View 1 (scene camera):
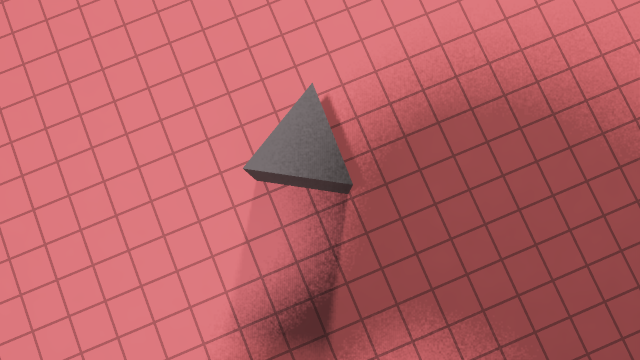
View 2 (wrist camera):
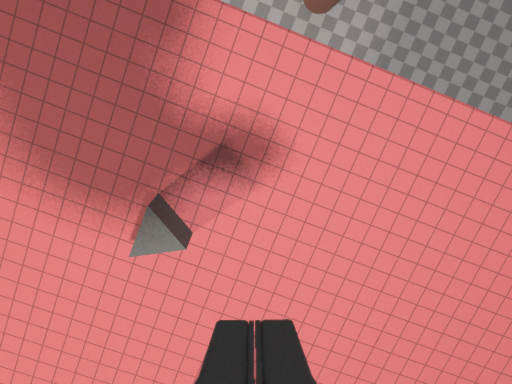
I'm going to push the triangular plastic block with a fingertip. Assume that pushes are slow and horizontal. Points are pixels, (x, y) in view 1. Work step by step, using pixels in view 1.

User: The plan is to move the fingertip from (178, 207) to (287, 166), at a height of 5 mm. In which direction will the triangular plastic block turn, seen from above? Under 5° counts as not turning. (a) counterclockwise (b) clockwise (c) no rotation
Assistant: Center of mass: (304, 153)
The line of the push goes through the center of mass.
That leaves almost no lever to turn it.
Answer: c
